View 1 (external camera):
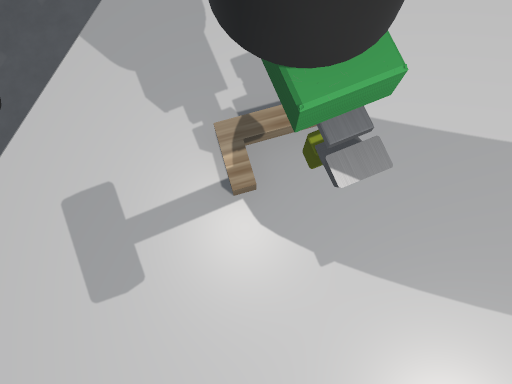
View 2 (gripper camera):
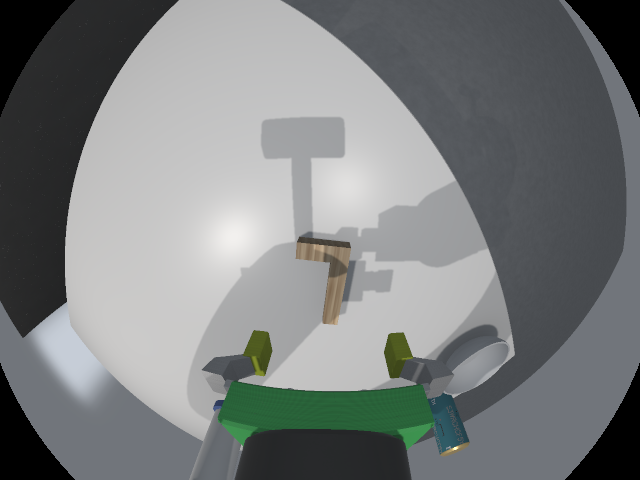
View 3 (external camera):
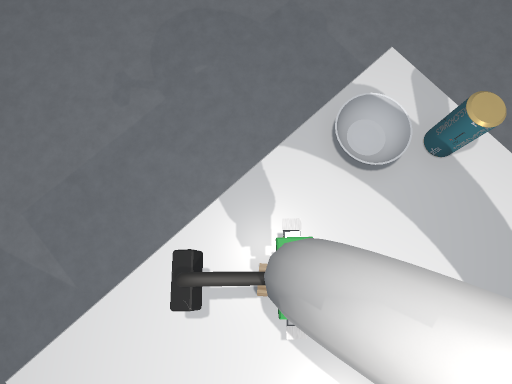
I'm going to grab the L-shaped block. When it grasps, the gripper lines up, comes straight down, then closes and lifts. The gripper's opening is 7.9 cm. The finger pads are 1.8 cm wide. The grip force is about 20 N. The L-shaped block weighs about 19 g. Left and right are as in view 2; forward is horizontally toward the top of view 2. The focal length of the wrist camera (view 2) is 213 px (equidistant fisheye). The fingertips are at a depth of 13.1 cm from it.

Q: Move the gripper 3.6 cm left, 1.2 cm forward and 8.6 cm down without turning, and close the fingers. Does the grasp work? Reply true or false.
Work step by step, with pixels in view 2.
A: Open fingertips: (256, 269) and (333, 271)
Their height above the table: 0.5 cm
Way in: a finger hits the L-shaped block at (333, 284).
Answer: false

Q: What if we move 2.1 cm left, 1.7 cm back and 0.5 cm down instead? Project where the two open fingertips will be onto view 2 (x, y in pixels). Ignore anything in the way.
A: (249, 349) and (353, 355)

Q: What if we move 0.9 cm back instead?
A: (272, 349) and (383, 351)

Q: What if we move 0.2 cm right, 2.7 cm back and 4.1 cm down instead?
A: (286, 330) and (373, 331)

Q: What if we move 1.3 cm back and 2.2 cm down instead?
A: (278, 333) and (377, 335)

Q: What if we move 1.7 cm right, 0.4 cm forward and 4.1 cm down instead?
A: (301, 305) and (395, 304)

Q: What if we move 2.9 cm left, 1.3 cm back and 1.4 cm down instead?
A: (242, 336) and (342, 342)

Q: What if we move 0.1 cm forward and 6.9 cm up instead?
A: (242, 431) and (408, 435)
